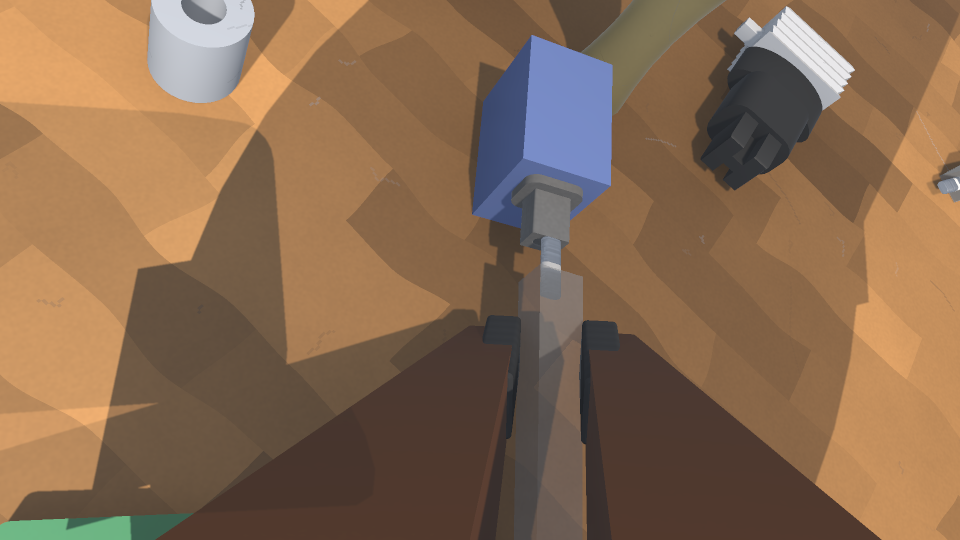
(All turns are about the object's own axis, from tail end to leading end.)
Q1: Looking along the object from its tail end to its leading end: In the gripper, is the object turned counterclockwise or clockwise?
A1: Clockwise

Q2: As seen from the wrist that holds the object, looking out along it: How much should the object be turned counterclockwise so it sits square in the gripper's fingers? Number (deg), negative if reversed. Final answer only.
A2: 30
